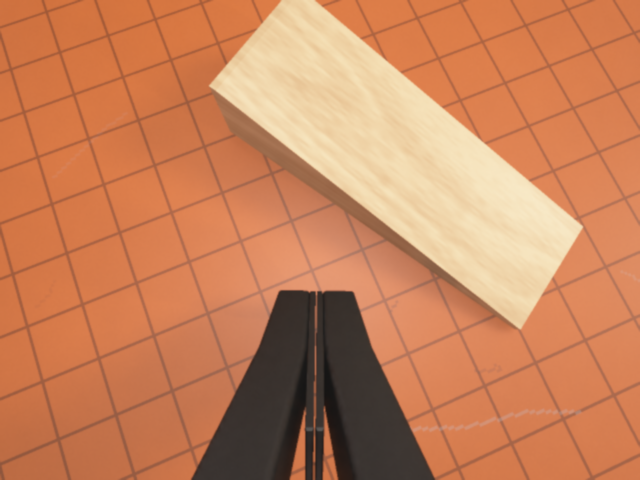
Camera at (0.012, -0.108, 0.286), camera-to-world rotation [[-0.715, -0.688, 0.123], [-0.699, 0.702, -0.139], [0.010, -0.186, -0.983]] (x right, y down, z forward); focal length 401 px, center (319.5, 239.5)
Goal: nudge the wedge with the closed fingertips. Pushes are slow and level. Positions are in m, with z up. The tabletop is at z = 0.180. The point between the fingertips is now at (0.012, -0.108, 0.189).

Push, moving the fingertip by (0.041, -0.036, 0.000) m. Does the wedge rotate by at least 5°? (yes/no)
yes

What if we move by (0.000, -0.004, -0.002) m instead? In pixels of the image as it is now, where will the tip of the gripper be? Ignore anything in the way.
(326, 305)

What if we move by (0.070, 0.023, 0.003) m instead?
(47, 179)

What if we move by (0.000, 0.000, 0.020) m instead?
(316, 316)
